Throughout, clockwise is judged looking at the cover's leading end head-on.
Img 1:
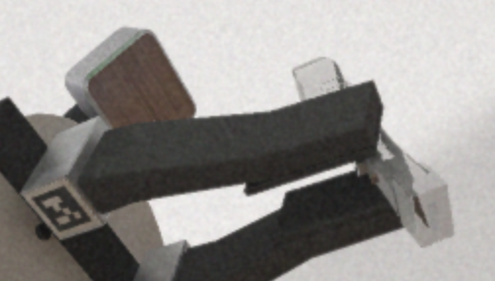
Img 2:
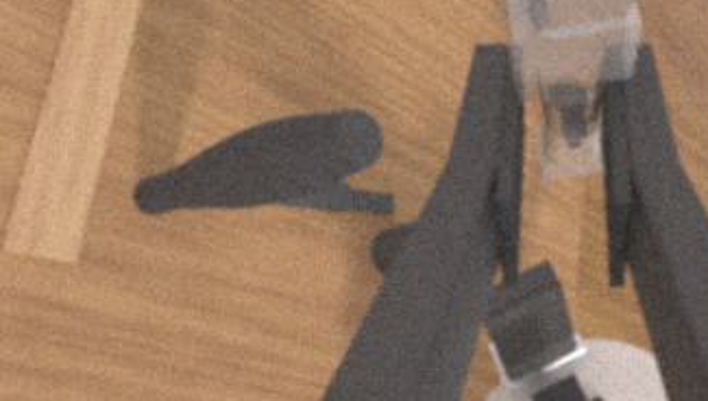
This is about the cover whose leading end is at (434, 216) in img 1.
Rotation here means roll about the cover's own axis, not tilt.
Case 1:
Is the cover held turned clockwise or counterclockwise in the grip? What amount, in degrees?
Clockwise, 10 degrees
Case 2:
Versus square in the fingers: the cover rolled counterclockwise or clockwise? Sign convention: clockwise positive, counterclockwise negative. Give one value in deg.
10
